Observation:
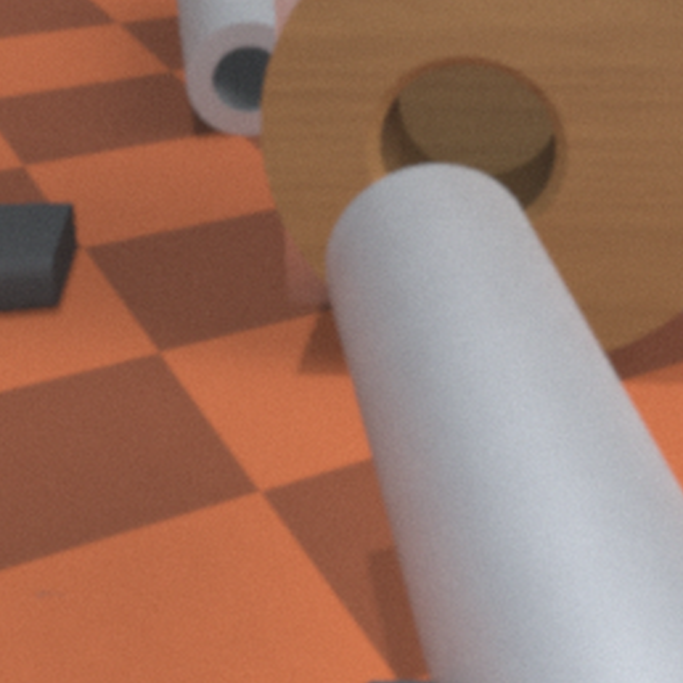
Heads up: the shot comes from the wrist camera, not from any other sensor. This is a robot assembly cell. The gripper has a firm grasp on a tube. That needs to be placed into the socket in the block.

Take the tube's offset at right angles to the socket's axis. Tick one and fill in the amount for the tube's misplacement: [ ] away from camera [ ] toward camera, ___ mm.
Toward camera, 1.2 mm

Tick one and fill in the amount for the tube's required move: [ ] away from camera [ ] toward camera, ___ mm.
Away from camera, 1.2 mm

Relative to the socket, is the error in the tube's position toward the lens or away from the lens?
Toward the lens

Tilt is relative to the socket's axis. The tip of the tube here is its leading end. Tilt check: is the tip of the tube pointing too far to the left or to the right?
left

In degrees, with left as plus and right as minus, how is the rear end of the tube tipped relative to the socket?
-16°

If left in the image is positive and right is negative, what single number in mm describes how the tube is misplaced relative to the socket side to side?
+1.3 mm

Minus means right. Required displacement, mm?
-1.3 mm
